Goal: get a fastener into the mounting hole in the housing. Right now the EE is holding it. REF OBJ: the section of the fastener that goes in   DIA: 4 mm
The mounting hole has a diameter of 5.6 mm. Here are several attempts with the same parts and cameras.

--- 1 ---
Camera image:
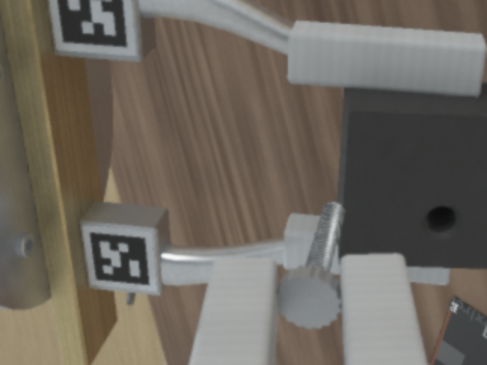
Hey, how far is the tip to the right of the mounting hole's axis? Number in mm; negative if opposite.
-18.6
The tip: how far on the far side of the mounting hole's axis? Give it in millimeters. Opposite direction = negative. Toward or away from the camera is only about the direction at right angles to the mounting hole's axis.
-7.7
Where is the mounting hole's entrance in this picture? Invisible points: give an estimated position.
(441, 221)
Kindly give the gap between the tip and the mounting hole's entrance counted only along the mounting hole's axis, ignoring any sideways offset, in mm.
2.3

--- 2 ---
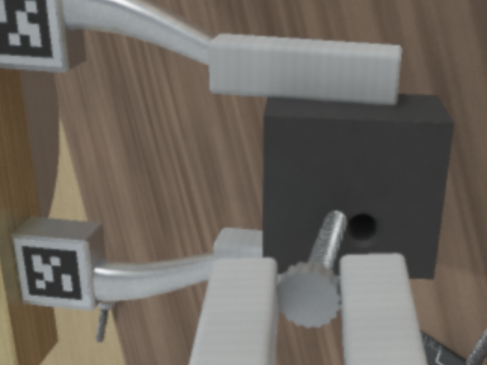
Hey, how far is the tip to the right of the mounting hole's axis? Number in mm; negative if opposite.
-4.6
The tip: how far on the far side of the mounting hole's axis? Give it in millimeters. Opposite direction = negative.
-3.4
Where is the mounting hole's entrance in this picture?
(362, 229)
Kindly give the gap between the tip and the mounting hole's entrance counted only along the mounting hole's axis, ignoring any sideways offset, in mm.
2.3

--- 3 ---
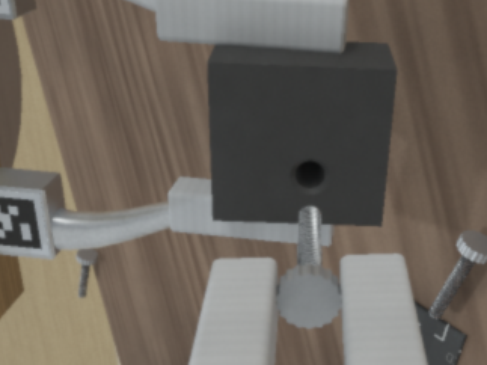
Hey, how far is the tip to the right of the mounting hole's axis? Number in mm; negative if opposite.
0.0
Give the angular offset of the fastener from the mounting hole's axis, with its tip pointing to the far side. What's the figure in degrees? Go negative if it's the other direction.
0
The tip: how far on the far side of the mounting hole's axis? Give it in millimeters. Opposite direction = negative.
3.8
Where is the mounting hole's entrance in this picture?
(310, 176)
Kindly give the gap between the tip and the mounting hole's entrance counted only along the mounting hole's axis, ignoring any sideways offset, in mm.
7.9

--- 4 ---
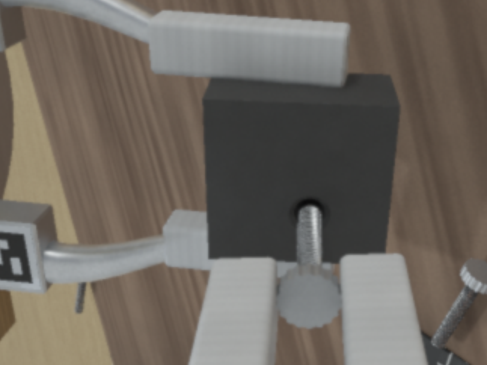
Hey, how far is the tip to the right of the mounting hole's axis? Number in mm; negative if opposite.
0.0
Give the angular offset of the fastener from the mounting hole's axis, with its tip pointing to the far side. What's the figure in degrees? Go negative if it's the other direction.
0
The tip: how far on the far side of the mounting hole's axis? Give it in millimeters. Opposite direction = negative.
0.0
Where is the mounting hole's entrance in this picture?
(309, 214)
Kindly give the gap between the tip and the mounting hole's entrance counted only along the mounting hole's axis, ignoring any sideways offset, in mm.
0.2

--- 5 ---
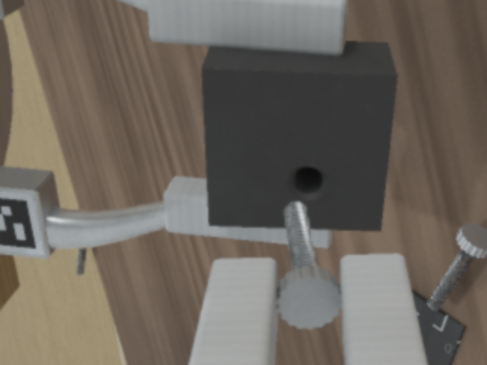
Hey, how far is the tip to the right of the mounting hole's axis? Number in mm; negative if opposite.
-2.1
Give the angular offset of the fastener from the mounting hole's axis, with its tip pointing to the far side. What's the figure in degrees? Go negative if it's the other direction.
1
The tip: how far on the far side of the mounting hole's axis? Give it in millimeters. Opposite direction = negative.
2.8
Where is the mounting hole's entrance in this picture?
(307, 182)
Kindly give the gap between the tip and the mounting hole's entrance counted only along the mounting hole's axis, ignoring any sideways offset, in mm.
5.2

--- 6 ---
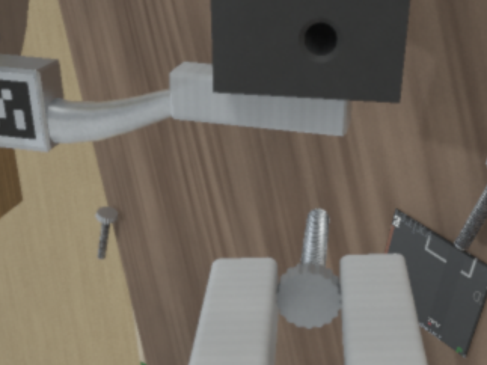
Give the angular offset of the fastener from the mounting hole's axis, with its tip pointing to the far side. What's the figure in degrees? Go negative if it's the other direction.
0
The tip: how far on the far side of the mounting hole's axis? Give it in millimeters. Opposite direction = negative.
29.3
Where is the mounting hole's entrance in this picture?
(320, 40)
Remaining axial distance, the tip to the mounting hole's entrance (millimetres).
Hard to tell when looking along the axis: roughly 0 to 12 mm. A side view would settle it.
